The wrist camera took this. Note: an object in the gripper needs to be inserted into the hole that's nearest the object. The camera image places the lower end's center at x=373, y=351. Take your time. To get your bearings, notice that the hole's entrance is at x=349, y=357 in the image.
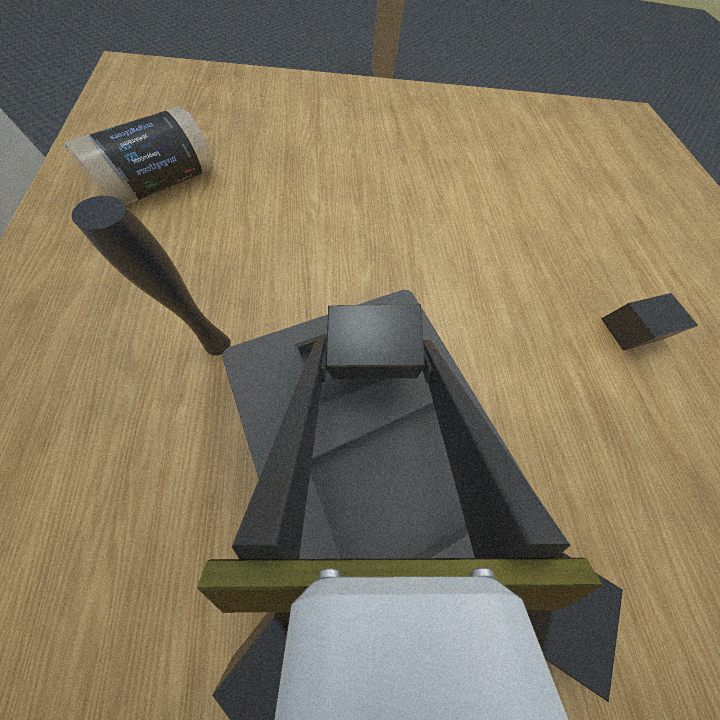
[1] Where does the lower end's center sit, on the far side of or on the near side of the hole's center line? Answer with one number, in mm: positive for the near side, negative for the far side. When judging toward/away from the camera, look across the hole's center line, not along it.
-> -4

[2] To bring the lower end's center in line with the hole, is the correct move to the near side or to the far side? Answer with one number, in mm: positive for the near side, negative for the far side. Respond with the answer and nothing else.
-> 4
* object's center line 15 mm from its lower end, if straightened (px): x=377, y=341
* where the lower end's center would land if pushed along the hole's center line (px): x=371, y=358

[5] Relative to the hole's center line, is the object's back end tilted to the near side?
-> yes

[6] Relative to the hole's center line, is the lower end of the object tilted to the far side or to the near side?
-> far side
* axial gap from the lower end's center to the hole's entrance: 12 mm

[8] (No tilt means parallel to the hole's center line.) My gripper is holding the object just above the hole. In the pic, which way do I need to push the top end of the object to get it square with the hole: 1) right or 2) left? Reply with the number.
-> 1
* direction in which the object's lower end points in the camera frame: [0.04, 0.29, 0.96]

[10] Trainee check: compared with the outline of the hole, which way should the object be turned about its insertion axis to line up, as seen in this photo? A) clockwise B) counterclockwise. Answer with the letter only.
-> B

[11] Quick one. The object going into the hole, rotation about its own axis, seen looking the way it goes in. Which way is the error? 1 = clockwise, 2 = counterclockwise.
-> 1
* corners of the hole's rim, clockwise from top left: x=297, y=345, x=374, y=318, x=401, y=369, x=320, y=403
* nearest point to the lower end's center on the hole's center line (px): x=350, y=351
